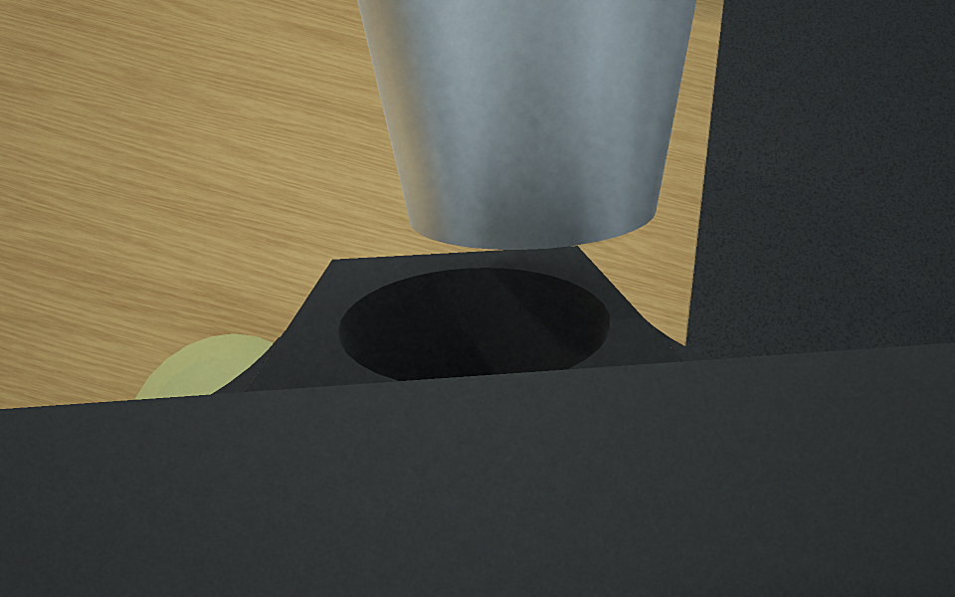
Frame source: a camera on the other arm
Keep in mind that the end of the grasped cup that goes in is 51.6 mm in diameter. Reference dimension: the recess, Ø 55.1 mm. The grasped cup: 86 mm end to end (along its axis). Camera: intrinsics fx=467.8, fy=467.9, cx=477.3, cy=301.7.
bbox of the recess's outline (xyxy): [338, 267, 610, 388]
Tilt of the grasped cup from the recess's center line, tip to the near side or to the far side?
far side
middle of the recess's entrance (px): (474,312)
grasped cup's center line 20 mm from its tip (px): (526,109)
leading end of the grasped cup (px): (529,208)
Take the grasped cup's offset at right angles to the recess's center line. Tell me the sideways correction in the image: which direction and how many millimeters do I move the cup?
Left, 11.9 mm
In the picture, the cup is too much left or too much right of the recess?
Too much right
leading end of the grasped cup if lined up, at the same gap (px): (470,225)
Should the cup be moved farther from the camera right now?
No
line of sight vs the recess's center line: 65°
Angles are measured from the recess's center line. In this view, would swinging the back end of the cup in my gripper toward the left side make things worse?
Yes
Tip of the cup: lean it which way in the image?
Left
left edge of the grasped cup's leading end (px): (411,216)
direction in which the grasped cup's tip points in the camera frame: [0.07, 0.90, 0.44]
